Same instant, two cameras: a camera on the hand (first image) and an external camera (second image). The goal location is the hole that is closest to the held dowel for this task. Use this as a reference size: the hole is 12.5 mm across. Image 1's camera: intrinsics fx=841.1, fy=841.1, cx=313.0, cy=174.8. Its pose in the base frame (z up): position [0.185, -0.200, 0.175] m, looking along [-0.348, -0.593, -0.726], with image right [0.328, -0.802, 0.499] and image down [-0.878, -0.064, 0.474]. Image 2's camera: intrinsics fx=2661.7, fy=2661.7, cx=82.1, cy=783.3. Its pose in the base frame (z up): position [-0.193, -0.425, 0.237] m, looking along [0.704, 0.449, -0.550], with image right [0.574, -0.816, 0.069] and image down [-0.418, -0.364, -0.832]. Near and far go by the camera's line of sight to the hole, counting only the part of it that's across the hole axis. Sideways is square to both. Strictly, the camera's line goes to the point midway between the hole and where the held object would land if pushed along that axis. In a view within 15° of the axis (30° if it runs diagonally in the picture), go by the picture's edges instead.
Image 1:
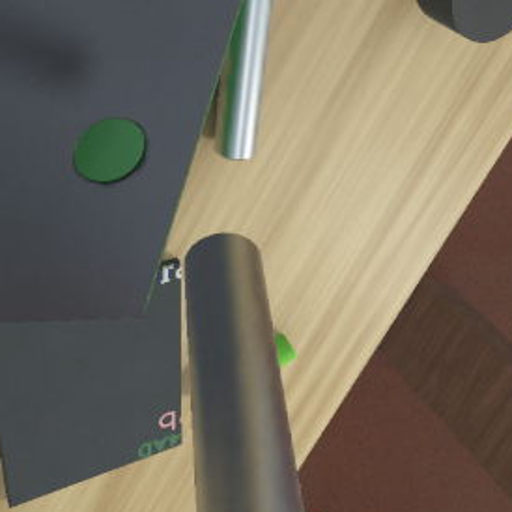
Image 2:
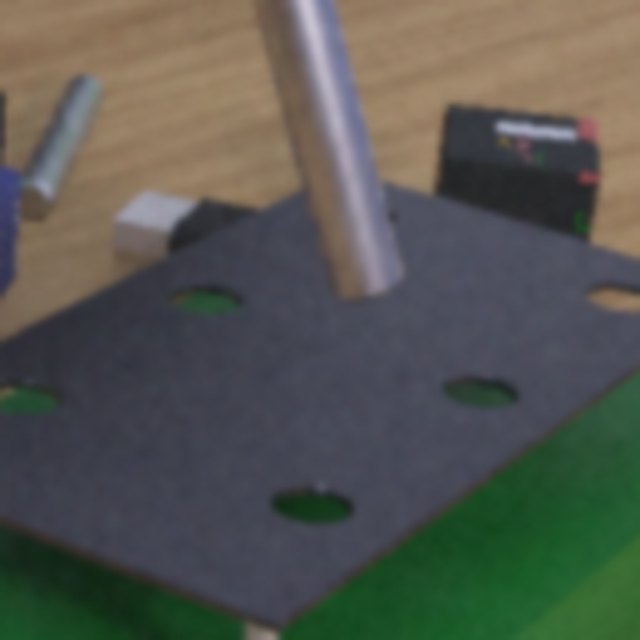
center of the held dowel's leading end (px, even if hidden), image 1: (222, 257)
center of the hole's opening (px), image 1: (112, 153)
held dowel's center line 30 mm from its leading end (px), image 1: (241, 432)
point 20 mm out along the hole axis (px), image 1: (155, 213)
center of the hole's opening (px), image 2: (311, 503)
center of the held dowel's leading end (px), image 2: (368, 289)
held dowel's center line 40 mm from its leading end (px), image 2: (299, 22)
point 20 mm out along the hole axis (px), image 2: (327, 382)
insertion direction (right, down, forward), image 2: [-0.07, 0.83, 0.55]
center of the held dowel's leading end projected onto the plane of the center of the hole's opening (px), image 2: (338, 506)
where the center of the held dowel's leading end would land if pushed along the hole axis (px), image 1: (135, 144)
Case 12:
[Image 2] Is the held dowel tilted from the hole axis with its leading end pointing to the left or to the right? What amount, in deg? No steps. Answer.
right, 21°
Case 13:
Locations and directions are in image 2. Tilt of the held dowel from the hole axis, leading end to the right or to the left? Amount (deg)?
right, 21°
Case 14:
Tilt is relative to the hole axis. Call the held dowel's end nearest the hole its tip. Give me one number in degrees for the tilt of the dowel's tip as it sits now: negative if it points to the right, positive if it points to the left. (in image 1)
-20°
